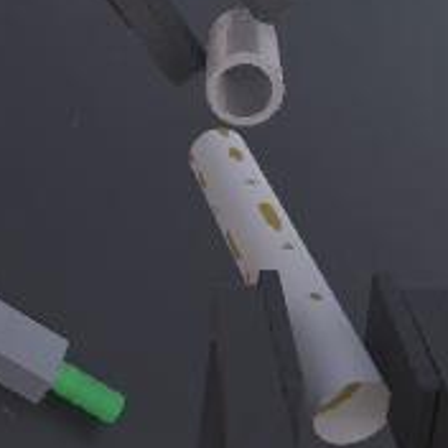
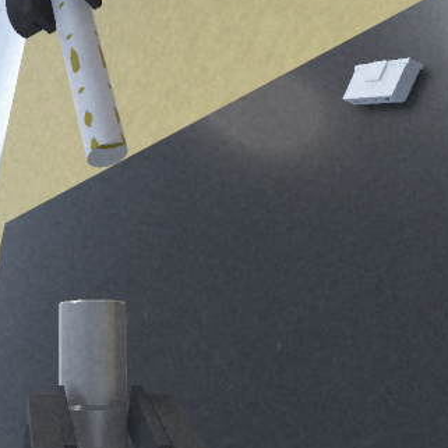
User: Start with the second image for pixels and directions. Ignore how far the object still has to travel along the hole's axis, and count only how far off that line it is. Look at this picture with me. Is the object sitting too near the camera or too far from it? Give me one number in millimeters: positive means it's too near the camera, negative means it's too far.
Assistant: +2 mm
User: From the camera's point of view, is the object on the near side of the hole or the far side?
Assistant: The near side.
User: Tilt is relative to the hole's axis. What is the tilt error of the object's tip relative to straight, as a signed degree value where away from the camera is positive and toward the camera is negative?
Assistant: -14°
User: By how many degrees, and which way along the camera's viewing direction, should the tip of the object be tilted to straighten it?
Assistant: 14° away from the camera
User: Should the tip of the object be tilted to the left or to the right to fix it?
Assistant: The tip should be tilted to the left.
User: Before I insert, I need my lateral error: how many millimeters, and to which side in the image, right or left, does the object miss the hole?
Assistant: 3 mm, right
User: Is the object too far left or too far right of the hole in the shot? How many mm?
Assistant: Right, 3 mm
